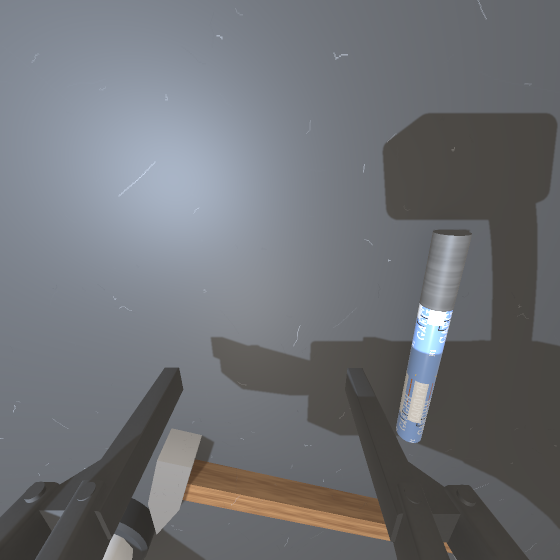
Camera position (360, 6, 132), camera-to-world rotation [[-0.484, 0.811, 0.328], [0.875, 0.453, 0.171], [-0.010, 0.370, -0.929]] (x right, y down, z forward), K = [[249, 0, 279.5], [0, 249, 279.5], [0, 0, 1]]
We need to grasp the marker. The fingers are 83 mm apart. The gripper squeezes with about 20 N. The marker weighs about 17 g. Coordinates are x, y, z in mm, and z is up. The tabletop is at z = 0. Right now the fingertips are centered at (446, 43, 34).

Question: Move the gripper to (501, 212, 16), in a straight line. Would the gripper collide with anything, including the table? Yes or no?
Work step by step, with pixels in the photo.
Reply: Path of the gripper's tip: (263, 379) to (428, 496)
Height above the table: 34 mm to 16 mm
Nothing is in the way.
Answer: No

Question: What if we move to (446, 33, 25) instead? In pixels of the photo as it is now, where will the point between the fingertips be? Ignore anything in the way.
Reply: (248, 359)
